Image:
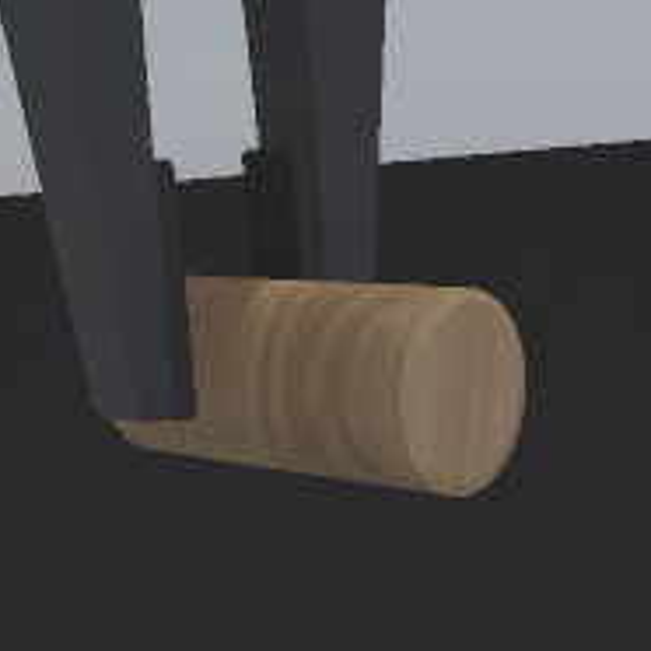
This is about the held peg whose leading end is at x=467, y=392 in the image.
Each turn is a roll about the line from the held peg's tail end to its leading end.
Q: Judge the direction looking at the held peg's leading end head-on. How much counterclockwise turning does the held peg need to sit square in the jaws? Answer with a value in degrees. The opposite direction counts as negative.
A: 10

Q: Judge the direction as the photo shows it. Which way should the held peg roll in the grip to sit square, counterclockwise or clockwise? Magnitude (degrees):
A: Counterclockwise, 10°

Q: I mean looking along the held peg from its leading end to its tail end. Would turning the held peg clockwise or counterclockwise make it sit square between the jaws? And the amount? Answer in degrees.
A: Counterclockwise, 10°

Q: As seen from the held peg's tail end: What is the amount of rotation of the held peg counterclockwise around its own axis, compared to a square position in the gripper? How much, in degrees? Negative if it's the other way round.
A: 10
